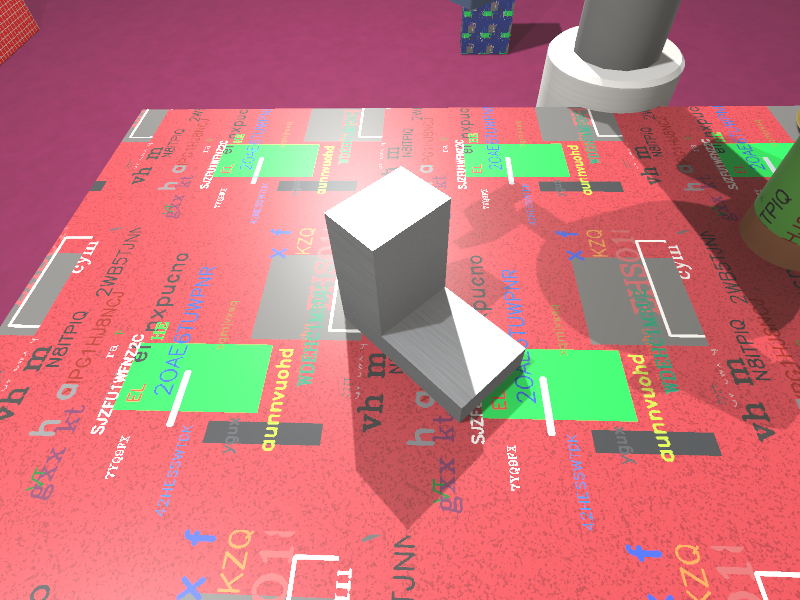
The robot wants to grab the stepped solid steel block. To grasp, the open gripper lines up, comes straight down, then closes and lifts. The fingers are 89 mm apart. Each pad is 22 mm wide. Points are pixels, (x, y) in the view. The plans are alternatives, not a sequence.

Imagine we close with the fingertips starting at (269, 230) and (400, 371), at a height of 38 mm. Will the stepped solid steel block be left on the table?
Yes

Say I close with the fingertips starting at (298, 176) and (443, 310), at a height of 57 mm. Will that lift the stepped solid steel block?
Yes.

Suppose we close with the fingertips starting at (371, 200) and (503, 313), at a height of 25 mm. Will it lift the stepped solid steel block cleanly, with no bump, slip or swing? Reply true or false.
true

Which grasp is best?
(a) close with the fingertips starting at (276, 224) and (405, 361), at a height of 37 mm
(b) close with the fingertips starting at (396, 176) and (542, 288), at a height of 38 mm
(a)

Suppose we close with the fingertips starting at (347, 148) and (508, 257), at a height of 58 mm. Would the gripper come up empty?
No.

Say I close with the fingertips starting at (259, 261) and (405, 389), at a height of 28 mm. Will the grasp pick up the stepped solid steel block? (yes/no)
no
